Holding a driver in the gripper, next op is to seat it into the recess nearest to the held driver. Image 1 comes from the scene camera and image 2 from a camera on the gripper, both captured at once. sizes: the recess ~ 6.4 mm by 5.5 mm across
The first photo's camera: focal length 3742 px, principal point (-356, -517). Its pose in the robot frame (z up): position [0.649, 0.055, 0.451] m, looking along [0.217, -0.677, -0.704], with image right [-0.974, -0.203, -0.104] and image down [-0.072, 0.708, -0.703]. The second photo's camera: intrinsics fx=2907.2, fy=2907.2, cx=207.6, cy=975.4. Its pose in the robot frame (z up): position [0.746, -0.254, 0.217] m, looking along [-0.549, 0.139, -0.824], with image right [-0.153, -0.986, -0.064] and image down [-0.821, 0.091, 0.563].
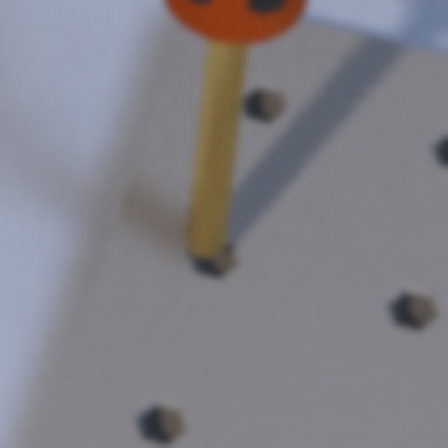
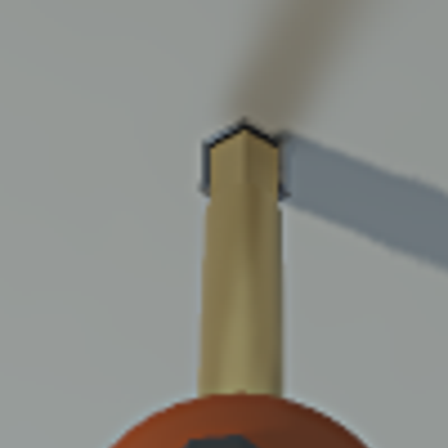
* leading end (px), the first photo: (204, 243)
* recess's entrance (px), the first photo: (213, 256)
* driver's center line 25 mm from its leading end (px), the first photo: (217, 133)
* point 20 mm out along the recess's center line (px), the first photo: (213, 172)
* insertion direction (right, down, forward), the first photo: [0.10, 0.70, 0.70]
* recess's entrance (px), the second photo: (246, 168)
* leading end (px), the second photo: (244, 165)
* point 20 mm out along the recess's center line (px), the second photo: (230, 267)
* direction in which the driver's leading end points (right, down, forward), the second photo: [0.02, -0.61, 0.79]
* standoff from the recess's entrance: 2.6 mm
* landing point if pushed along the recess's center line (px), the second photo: (246, 153)
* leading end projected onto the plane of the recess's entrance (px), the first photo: (204, 254)

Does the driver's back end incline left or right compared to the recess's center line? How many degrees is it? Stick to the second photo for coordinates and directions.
right, 3 deg

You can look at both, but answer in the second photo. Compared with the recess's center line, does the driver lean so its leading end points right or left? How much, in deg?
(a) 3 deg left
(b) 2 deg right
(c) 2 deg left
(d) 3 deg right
a

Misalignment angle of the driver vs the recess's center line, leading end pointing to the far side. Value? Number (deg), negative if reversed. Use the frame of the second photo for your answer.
-3

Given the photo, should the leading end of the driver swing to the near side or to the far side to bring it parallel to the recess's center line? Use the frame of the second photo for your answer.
far side

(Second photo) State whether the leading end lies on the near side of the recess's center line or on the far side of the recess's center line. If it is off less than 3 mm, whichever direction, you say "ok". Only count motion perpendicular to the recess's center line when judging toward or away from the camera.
ok
